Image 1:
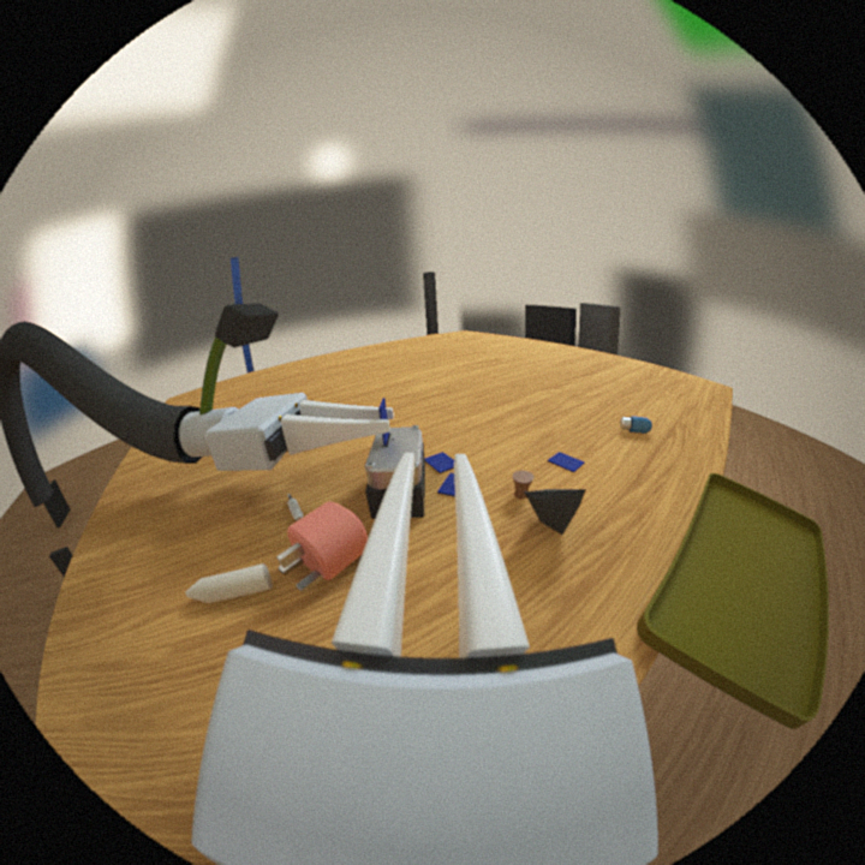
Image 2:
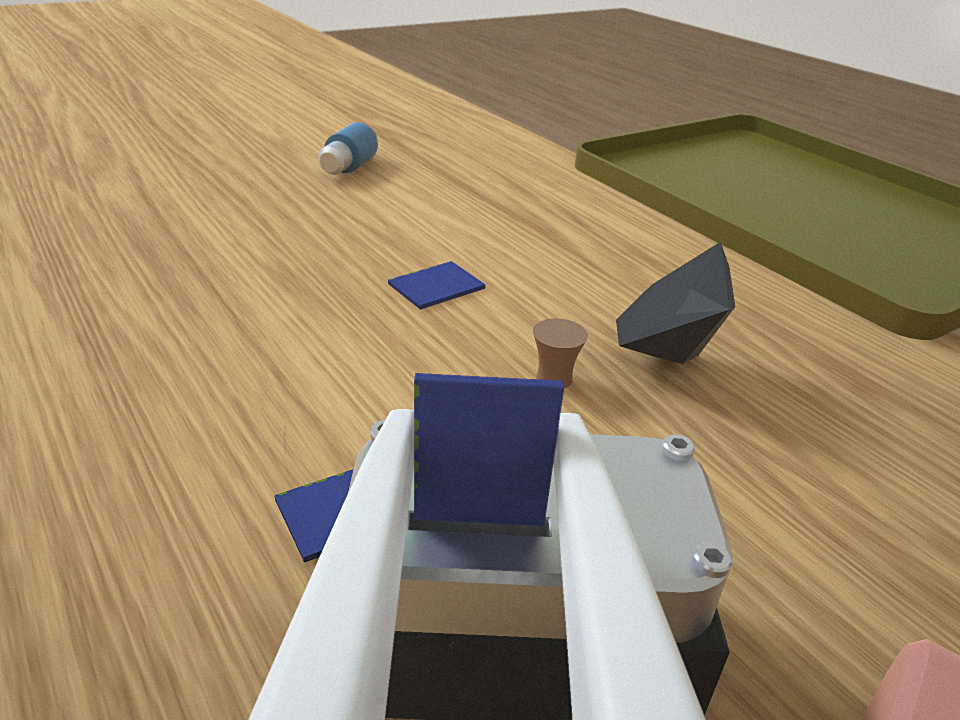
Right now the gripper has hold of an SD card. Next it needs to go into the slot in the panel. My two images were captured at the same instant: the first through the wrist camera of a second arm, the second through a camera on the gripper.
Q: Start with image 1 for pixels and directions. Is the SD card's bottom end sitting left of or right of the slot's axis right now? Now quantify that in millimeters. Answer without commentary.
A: 0.0 mm
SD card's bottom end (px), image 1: (386, 438)
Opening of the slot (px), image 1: (386, 439)
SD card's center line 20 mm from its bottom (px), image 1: (383, 416)
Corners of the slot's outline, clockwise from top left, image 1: (386, 433), (390, 433), (387, 447), (382, 447)
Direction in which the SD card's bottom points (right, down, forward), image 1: [0.06, 0.90, 0.43]
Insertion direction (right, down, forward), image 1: [0.06, 0.90, 0.43]
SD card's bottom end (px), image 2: (479, 519)
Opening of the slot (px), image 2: (479, 523)
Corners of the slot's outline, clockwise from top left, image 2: (409, 511), (548, 518), (550, 535), (407, 528)
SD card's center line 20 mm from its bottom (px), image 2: (485, 436)
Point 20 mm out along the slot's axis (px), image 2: (485, 441)
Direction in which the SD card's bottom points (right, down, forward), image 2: [-0.05, 0.82, 0.57]
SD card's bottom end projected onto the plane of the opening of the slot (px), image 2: (478, 523)
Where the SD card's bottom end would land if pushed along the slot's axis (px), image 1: (386, 439)
